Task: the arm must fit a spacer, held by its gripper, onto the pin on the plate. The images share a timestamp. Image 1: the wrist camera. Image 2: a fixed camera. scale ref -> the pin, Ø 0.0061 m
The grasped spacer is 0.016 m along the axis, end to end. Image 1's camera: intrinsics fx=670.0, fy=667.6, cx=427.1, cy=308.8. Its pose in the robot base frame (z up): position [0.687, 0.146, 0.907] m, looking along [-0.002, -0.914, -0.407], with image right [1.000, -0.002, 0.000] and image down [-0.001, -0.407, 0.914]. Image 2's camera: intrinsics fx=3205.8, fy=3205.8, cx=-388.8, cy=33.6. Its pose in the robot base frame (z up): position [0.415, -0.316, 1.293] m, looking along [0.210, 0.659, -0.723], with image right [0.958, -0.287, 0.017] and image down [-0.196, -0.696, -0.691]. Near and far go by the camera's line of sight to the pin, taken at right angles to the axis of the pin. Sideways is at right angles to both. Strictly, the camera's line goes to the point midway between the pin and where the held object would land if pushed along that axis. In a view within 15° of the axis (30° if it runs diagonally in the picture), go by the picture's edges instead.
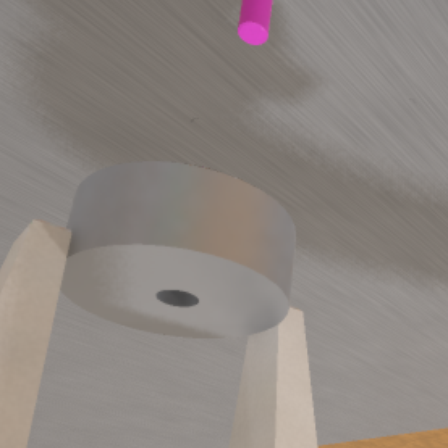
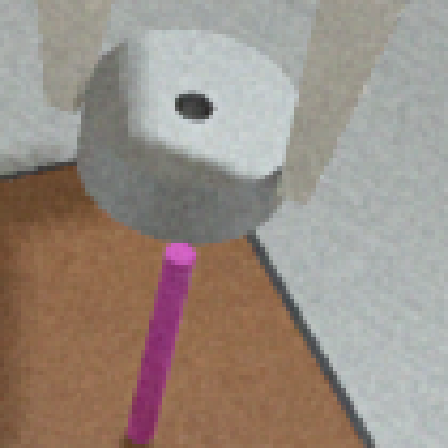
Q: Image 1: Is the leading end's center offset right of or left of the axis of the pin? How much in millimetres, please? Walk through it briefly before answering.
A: Leading end at (190, 223), pin at (252, 35)
Gap along the axis ≈ 39.5 mm
Pushed straight on, it lands at (216, 66)
Its miss has a component of 30.9 px left
Scale that way ≈ 5.05 px/mm
Offset = 30.9 / 5.05 = 6.1 mm
Final answer: left, 6.1 mm
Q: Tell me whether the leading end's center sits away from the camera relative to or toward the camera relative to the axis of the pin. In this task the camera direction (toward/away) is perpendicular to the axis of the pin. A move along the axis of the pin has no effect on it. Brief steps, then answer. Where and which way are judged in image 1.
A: Image 1: leading end at (190, 223), pin at (252, 35)
Image 2: leading end at (181, 164), pin at (181, 252)
Let g be the gap along the axis, d the offset away from image 1's camera, and s the offset to the right in image 1
s ≈ -6.1 mm
In image 1 it looks 36.2 mm out along the axis: 0.71 g + 0.7 d + 0.02 s = 36.2
In image 2 it looks 16.3 mm out along the axis: 0.66 g - 0.74 d + 0.16 s = 16.3
Solving: g = 39.5 mm, d = 11.9 mm
Final answer: away
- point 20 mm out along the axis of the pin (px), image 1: (241, 112)
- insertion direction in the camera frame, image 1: [0.00, -0.91, 0.41]
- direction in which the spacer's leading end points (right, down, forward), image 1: [0.00, -0.91, 0.41]
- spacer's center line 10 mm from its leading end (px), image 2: (189, 128)
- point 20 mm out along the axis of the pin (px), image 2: (195, 187)
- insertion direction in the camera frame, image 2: [-0.02, 0.69, 0.72]
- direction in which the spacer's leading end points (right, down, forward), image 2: [-0.02, 0.69, 0.72]
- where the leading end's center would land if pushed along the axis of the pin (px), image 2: (152, 296)
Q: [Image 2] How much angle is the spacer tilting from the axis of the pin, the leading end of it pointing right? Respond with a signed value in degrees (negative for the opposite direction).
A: 0
